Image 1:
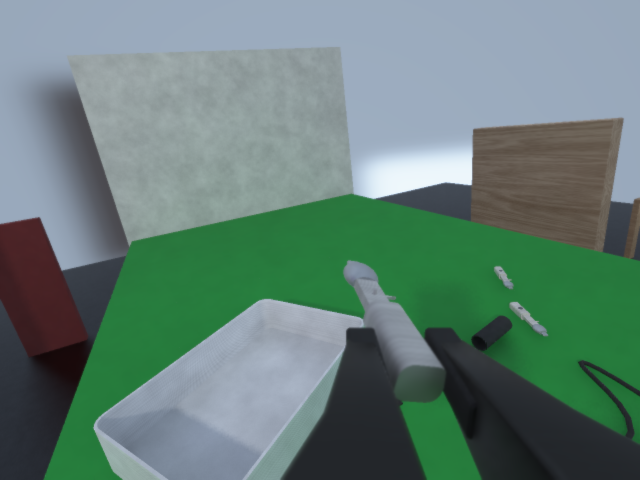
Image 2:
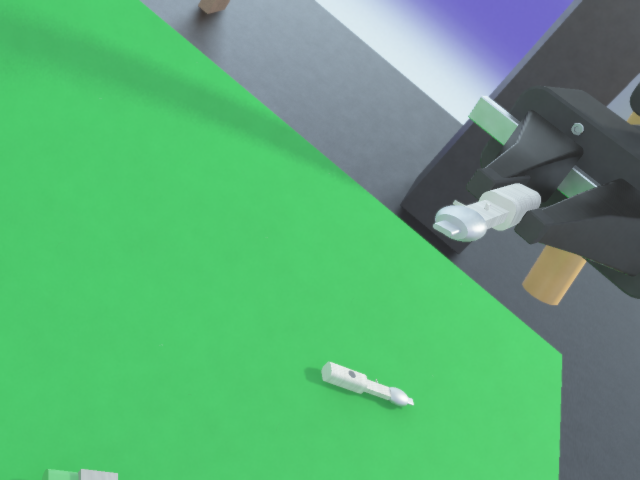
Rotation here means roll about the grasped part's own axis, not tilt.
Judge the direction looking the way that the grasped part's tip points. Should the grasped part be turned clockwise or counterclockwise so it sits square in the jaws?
Counterclockwise
